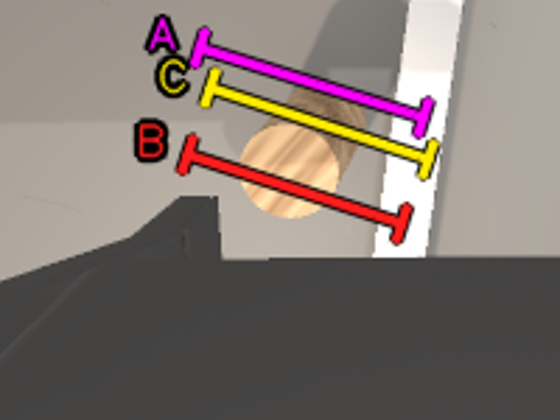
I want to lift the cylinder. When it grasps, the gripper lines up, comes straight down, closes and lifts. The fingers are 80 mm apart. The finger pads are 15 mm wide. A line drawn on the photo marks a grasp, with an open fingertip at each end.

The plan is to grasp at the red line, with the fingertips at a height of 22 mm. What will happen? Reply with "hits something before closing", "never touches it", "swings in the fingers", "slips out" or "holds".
slips out
